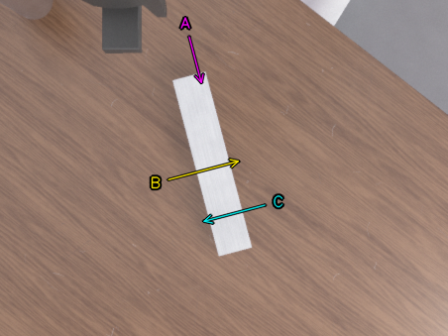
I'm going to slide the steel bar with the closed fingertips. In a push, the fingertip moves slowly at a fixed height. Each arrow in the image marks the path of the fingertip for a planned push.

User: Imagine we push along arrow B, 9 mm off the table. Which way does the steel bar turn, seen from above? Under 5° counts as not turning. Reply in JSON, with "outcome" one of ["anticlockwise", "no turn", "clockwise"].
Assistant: {"outcome": "anticlockwise"}
